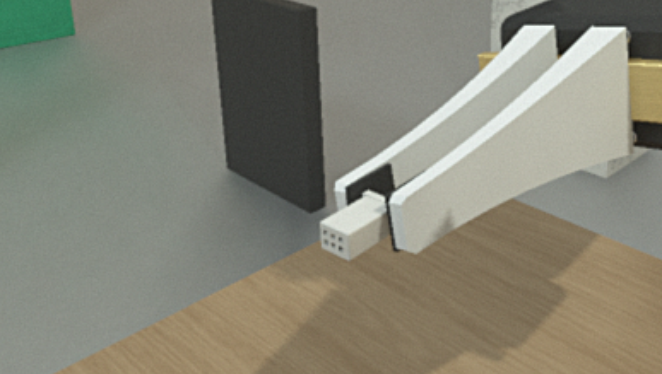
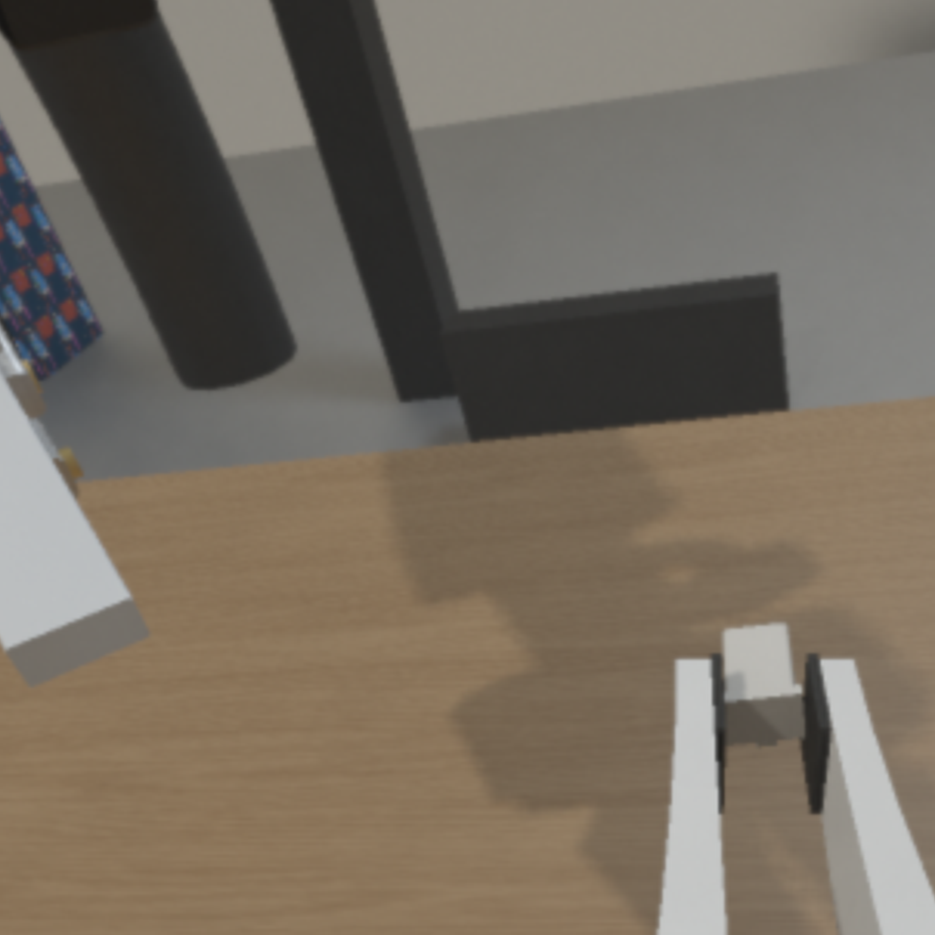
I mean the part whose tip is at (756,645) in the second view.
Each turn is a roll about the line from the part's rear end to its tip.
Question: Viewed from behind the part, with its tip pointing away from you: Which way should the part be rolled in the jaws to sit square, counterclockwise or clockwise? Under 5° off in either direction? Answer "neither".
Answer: Clockwise
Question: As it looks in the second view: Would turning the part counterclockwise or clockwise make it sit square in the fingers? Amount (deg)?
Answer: Clockwise, 9°
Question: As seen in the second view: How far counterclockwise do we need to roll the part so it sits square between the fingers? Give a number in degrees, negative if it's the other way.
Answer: -9
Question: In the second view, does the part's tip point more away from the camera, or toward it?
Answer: Away
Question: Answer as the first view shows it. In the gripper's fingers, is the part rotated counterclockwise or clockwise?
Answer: Clockwise
